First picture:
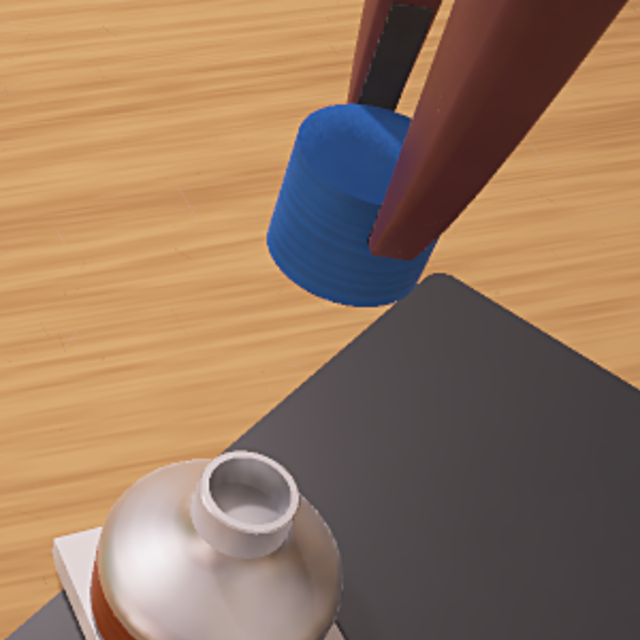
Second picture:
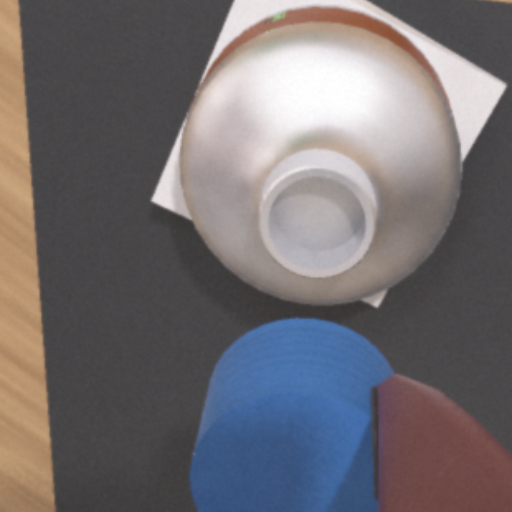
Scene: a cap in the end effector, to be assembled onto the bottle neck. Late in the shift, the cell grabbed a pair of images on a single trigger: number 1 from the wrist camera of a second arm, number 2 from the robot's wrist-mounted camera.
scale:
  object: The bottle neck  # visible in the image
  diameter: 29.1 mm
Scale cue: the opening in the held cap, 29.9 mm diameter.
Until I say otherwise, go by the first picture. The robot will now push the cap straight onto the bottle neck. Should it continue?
Yes. It's lined up and straight, so slide it straight on.
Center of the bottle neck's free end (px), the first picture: (250, 490)
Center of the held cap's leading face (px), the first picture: (343, 253)
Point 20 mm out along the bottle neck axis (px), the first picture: (268, 444)
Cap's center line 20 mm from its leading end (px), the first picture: (374, 173)
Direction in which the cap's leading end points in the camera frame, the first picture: [-0.17, 0.59, 0.79]
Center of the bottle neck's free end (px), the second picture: (317, 224)
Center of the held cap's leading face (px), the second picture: (304, 403)
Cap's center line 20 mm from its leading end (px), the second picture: (299, 469)
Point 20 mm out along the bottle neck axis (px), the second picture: (314, 257)
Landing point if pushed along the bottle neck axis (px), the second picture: (317, 225)
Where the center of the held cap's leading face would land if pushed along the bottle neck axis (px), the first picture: (250, 490)
